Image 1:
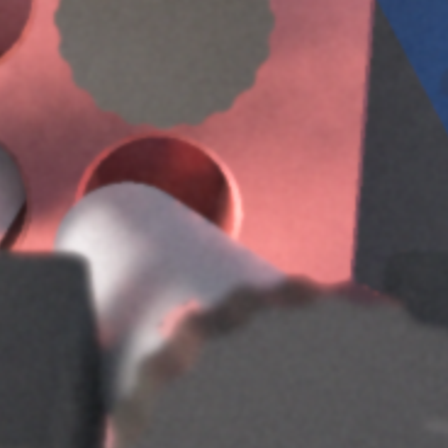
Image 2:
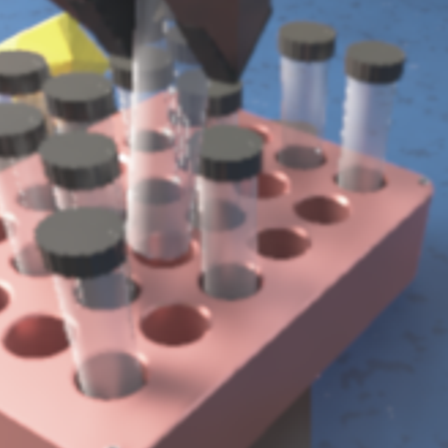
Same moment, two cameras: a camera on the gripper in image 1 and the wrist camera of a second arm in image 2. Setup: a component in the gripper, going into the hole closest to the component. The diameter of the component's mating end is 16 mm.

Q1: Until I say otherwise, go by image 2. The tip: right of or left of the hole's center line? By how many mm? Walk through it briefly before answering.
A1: Tip at [158, 242], hole at [175, 323]
Gap along the axis ≈ 25.1 mm
Pushed straight in, it lands at [167, 318]
Its miss has a component of 7.1 px left
Scale that way ≈ 3.48 px/mm
Offset = 7.1 / 3.48 = 2.0 mm
Final answer: 2.0 mm left

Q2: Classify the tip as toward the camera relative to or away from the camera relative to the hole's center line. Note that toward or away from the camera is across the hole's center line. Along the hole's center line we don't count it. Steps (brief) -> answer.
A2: Tip at [158, 242], hole at [175, 323]
Gap along the axis ≈ 25.1 mm
Pushed straight in, it lands at [167, 318]
Its miss has a component of 5.3 px away from the camera
Scale that way ≈ 2.18 px/mm
Offset = 5.3 / 2.18 = 2.4 mm
Final answer: away

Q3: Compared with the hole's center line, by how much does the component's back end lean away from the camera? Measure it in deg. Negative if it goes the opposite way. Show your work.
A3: If it were straight, the component would be seen about 57° from end-on
It's seen about 55° from end-on
Its back end leans 57 - 55 = 2° toward the camera, so its tip points away from the camera
Final answer: -2
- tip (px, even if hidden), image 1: [125, 255]
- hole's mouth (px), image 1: [158, 213]
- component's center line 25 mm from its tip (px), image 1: [160, 298]
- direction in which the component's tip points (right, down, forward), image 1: [-0.21, -0.10, 0.97]
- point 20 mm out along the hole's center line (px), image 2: [168, 264]
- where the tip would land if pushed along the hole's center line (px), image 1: [133, 210]
